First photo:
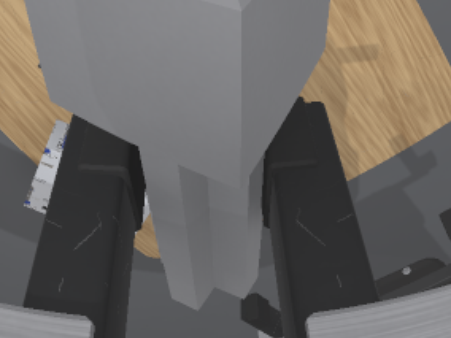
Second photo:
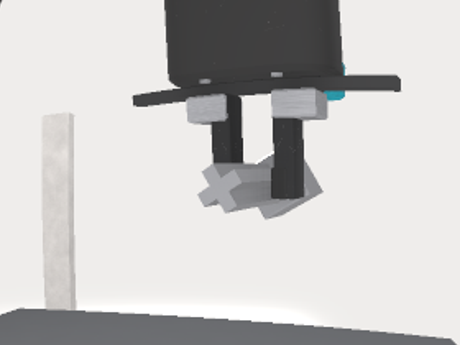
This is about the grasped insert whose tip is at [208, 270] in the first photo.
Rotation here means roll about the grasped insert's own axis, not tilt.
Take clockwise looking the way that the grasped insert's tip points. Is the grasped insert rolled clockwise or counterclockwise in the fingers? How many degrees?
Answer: clockwise, 30.4°
